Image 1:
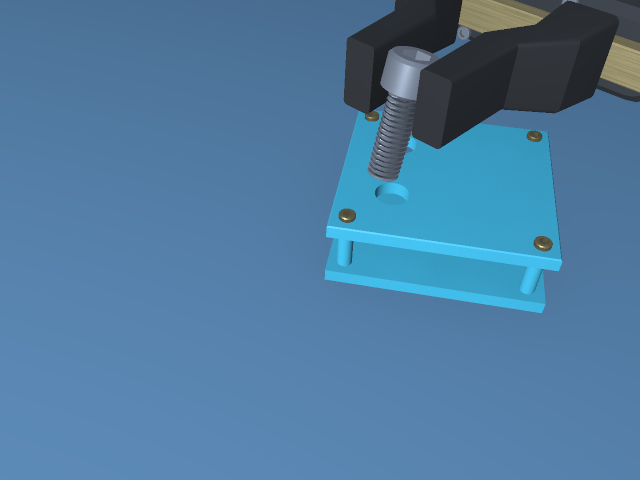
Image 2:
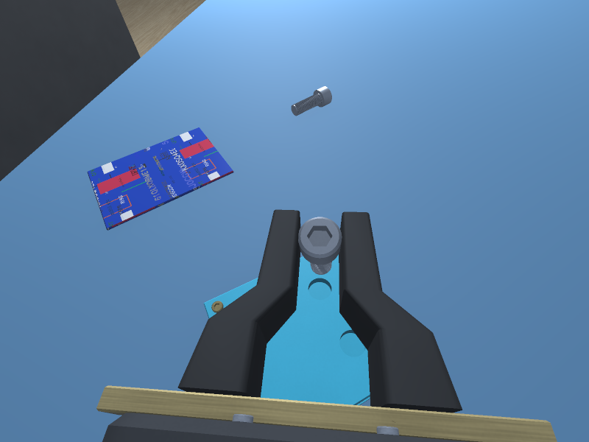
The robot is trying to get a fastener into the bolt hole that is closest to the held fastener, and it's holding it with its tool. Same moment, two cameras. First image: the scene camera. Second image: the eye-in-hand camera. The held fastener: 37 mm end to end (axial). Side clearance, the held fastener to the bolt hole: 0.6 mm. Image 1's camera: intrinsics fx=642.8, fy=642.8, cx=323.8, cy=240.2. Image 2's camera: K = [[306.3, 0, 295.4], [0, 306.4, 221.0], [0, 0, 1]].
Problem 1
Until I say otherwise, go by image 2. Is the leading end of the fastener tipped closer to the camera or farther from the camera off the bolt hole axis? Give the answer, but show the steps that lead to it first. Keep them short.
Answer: If it were straight, the fastener would be seen about 29° from end-on
It's seen about 15° from end-on
Its rear end leans 29 - 15 = 14° closer to the camera, so its leading end points farther from the camera
Answer: farther
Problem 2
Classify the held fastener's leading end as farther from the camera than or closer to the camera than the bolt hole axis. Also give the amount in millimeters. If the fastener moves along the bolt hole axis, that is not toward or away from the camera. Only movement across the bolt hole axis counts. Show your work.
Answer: Image 2: leading end at (321, 264), bolt hole at (319, 288)
Image 1: leading end at (382, 173), bolt hole at (392, 193)
Let g be the gap along the axis, d the offset away from image 2's camera, and s the offset to the right in image 2
s ≈ 0.1 mm
In image 2 it looks 10.9 mm out along the axis: 0.42 g + 0.91 d = 10.9
In image 1 it looks 5.7 mm out along the axis: 0.77 g - 0.53 d + 0.35 s = 5.7
Solving: g = 11.8 mm, d = 6.5 mm
Answer: farther, 6.5 mm
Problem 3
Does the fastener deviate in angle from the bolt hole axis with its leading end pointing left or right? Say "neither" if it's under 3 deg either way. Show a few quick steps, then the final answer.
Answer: Leading end at (321, 264)
30 mm back along its center line: (320, 242)
If it were straight, that would be at (322, 226)
The difference has a component of 2.0 px left
At about 2.65 px/mm, that's 2.0 / 2.65 = 0.8 mm
Its rear end leans asin(0.8 / 30) = 2° that way, so its leading end points right
Answer: neither
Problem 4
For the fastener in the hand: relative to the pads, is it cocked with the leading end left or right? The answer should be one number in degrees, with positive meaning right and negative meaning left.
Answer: 2
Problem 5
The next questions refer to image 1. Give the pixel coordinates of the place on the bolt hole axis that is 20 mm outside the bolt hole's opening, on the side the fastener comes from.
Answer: (398, 142)
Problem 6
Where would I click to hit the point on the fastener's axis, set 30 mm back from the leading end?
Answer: (409, 80)
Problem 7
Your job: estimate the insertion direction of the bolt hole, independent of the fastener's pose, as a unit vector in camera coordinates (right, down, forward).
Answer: [-0.02, 0.72, 0.69]
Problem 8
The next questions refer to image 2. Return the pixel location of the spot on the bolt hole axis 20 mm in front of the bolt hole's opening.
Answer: (320, 268)
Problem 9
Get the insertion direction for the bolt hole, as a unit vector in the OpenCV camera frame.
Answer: [0.04, 0.60, 0.80]
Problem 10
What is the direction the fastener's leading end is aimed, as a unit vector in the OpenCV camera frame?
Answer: [0.09, 0.40, 0.91]
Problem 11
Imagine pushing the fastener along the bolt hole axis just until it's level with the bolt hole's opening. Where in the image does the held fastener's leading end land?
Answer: (320, 276)
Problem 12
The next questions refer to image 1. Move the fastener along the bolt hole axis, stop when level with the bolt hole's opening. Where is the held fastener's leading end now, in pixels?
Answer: (379, 203)
